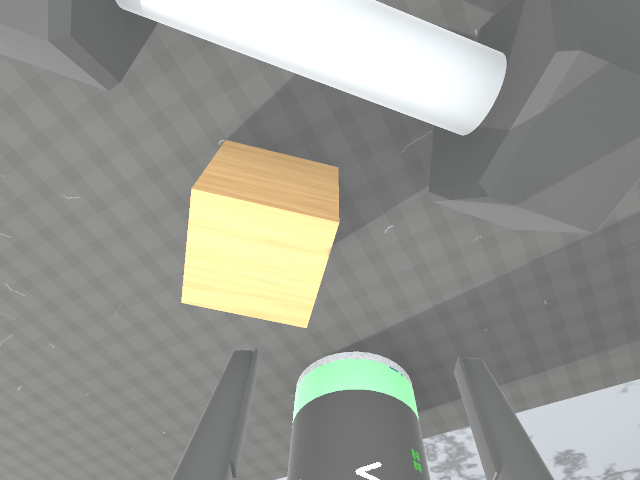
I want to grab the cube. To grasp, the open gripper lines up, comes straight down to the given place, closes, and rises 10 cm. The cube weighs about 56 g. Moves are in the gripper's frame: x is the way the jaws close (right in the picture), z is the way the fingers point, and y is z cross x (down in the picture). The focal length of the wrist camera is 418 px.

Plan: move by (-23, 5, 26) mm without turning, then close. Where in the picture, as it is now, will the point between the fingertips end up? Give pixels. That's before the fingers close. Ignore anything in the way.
(288, 312)

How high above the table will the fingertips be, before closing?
42 mm

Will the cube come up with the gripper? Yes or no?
No
